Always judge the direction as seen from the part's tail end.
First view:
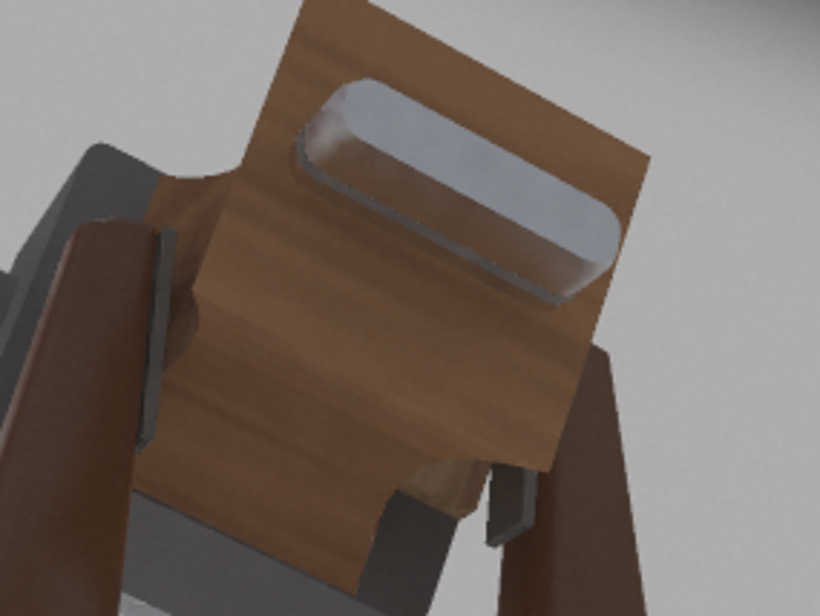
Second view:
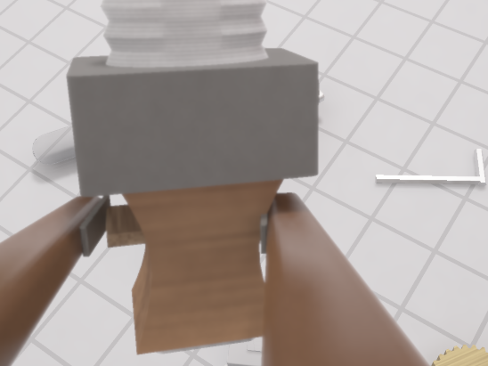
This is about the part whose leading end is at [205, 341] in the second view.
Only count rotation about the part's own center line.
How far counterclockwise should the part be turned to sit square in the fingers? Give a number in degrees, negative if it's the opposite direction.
-14

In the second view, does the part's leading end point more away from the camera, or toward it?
away
